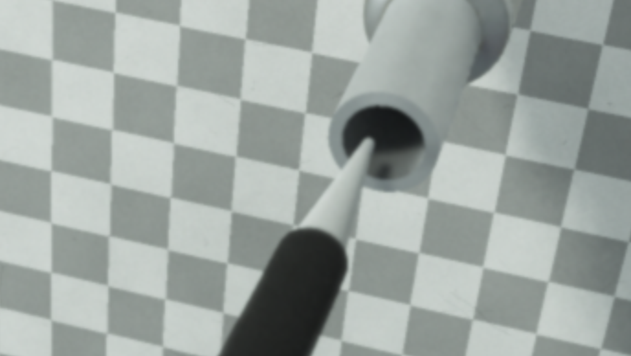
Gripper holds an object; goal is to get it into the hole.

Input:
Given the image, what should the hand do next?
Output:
Tilt the object's tail end 7° farther from the camera, pivoting on its tip. Shift the object 1.8 mm right. Then slide it straight in.
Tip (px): [368, 143]
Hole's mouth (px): [383, 143]
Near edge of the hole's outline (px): [398, 109]
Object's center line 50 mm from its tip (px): [283, 318]
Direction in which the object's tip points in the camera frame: [0.22, -0.42, 0.88]
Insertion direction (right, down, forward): [0.25, -0.52, 0.82]
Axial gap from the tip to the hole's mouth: 0.2 mm
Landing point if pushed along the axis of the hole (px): [369, 142]
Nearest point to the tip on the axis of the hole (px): [382, 143]
